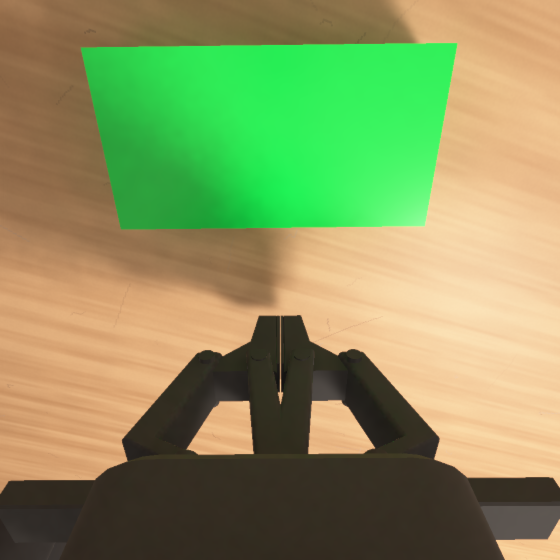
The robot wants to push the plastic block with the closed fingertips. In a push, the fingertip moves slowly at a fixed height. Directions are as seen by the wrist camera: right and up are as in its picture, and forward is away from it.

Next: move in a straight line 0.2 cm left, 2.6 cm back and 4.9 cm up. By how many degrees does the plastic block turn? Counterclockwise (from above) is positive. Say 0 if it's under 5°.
0

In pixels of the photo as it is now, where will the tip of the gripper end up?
(274, 170)

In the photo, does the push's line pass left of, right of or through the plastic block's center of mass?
Through it

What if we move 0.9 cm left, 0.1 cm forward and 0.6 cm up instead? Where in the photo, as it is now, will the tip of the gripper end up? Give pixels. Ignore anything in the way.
(255, 311)

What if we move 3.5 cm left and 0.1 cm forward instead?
(181, 328)

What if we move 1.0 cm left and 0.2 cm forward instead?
(252, 328)
